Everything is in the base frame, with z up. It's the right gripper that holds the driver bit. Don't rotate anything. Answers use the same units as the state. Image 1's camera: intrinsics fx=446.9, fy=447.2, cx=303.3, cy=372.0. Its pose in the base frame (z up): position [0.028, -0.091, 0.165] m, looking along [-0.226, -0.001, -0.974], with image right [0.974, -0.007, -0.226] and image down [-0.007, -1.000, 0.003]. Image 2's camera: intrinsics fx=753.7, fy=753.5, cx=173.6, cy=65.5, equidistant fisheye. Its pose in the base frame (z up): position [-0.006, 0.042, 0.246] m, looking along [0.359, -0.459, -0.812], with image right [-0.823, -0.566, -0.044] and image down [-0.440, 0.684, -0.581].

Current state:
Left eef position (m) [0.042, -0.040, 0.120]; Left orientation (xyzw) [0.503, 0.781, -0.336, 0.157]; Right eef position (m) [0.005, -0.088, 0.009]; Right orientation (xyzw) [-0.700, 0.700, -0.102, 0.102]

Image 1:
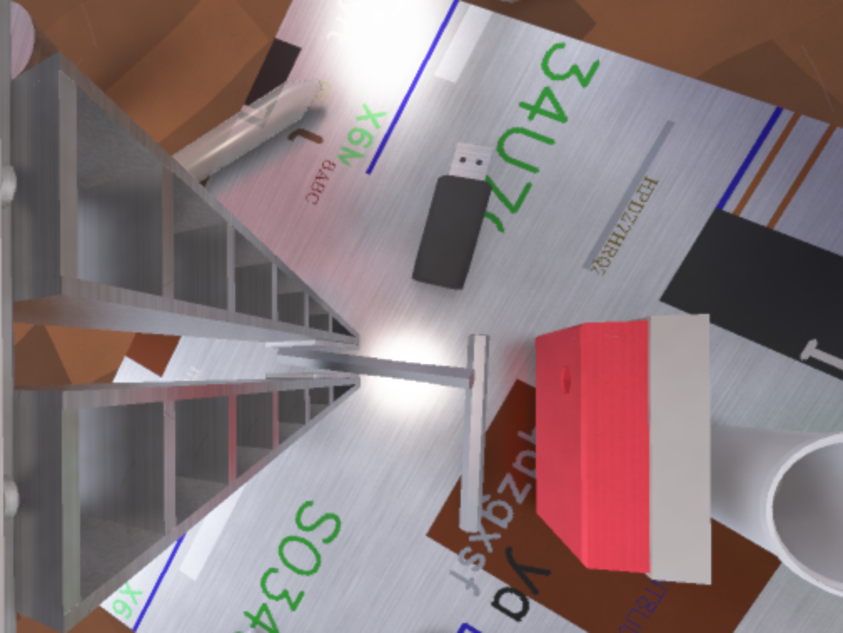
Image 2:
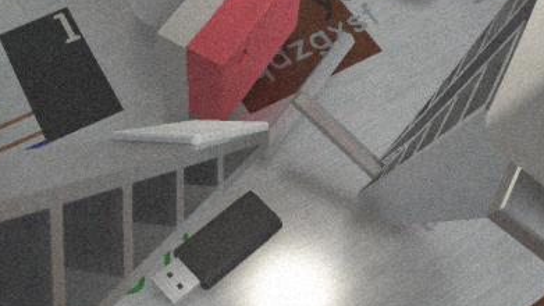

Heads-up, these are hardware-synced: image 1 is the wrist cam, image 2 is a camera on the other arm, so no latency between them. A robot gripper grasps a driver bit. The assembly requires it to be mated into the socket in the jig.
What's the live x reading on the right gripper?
0.005
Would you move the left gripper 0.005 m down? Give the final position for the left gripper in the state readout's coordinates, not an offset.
[0.042, -0.040, 0.115]
